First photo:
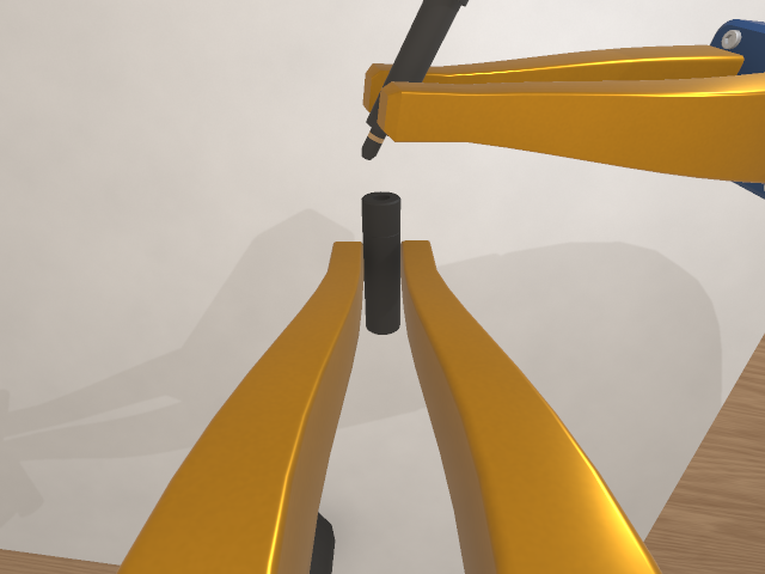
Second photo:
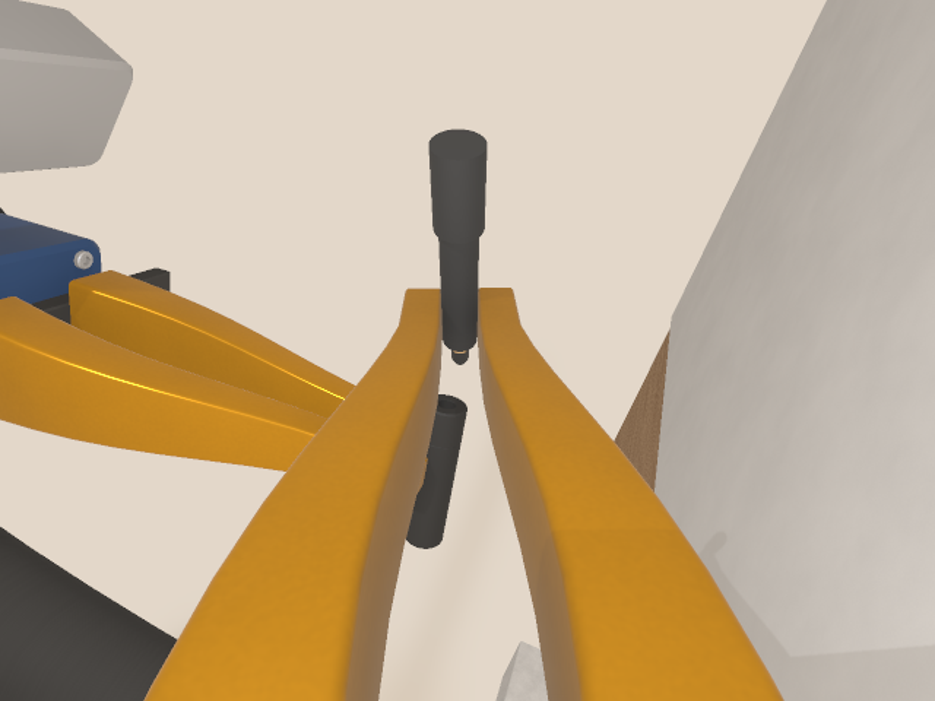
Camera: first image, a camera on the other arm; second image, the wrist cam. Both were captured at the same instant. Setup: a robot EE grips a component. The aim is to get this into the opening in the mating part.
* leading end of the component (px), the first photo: [365, 157]
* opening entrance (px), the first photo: [381, 197]
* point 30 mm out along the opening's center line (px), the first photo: [378, 56]
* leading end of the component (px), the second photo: [460, 361]
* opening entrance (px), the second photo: [446, 404]
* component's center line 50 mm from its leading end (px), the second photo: [458, 149]
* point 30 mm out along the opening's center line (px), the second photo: [470, 270]
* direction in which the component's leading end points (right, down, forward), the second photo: [0.00, 0.65, 0.76]
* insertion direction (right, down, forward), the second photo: [-0.17, 0.91, 0.39]
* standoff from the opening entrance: 9.2 mm
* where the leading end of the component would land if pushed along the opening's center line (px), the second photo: [453, 398]
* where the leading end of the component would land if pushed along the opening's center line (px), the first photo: [367, 196]

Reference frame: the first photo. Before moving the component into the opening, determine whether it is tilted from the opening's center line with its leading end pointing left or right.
left

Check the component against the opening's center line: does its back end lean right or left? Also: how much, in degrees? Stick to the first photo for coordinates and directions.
right, 28°

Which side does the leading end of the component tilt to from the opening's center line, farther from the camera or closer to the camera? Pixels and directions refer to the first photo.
farther

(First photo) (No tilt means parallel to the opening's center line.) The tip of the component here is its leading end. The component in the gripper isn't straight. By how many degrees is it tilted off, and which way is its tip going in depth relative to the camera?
2°, tip away from the camera

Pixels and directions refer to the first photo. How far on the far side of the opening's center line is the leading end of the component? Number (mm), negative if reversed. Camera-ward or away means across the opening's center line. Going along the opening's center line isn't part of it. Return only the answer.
0.6

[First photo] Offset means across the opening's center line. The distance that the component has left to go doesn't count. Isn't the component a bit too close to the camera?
No
